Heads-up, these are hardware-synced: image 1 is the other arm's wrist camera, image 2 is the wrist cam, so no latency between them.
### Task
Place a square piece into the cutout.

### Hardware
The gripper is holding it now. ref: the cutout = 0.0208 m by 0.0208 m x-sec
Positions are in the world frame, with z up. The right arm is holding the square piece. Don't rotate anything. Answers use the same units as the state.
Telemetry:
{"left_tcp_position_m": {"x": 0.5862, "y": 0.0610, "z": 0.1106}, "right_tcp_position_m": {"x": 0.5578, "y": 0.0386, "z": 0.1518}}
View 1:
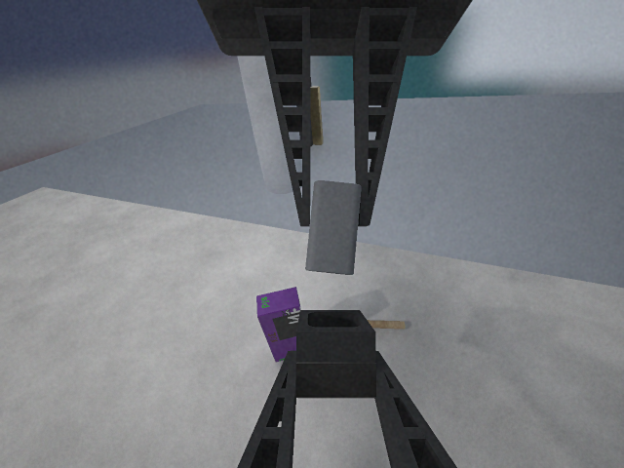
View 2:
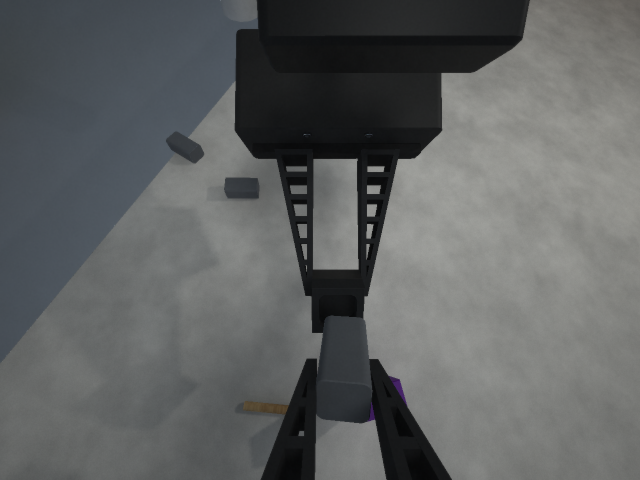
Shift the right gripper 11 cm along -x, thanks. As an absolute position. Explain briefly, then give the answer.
Now at {"x": 0.5578, "y": 0.0386, "z": 0.1518}
Move by {"x": -0.1100, "y": 0.0000, "z": 0.0000}
x: 0.5578 - 0.1100 = 0.4478
y: 0.0386 + 0.0000 = 0.0386
z: 0.1518 + 0.0000 = 0.1518
So: {"x": 0.4478, "y": 0.0386, "z": 0.1518}
